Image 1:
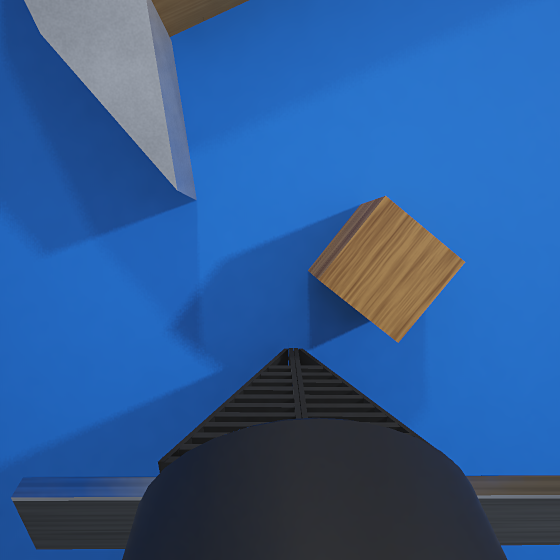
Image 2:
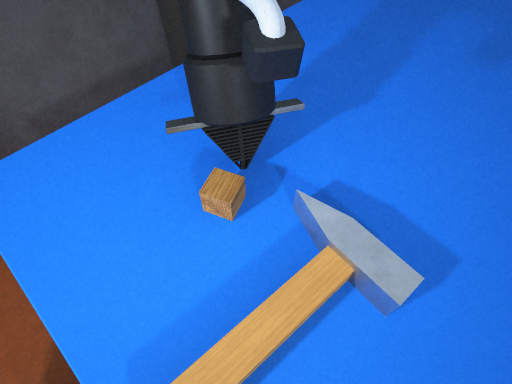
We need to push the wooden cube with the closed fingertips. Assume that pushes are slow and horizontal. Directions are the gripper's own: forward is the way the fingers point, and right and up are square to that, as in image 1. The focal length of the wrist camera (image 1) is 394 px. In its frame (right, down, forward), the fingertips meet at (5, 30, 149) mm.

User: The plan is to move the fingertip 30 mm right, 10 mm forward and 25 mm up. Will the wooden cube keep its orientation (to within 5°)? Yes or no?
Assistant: No

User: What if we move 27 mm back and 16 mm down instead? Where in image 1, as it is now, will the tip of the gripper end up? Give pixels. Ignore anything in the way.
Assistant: (294, 449)
